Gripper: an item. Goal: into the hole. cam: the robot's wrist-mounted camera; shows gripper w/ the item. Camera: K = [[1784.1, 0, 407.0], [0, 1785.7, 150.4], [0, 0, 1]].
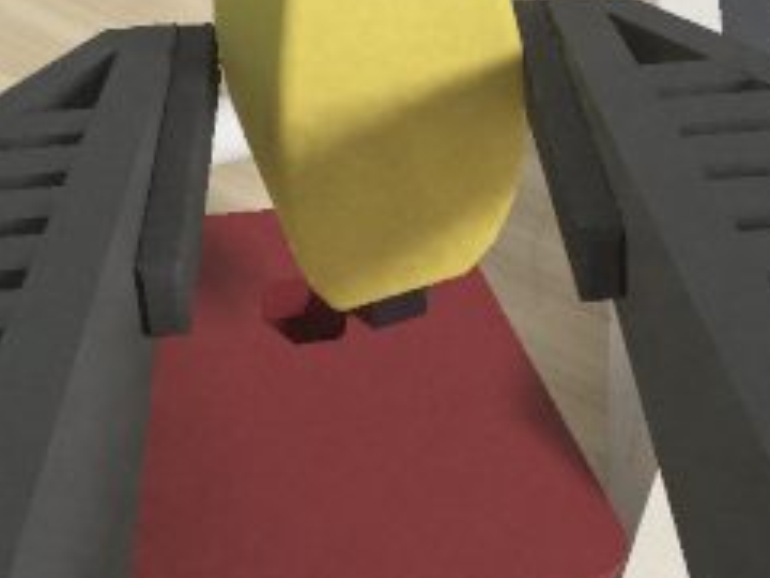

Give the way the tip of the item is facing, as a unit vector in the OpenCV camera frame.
[0.04, 0.70, 0.72]
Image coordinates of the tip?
(384, 289)
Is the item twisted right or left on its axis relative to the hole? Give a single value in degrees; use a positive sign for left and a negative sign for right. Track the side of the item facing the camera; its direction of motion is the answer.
1.5
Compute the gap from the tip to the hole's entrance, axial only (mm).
11.7 mm
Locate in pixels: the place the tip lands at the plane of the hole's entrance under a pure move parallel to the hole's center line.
(351, 395)
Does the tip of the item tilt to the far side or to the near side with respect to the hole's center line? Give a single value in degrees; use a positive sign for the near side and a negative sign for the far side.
-8.8
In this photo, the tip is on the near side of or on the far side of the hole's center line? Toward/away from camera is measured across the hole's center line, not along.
Near side
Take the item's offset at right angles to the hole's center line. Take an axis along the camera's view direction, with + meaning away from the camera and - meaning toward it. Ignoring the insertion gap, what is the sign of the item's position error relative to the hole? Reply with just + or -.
-
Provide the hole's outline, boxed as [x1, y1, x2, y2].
[258, 276, 350, 344]
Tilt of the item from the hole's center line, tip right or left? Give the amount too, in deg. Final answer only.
Right, 14.1°
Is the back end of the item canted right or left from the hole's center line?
Left
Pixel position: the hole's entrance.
(304, 309)
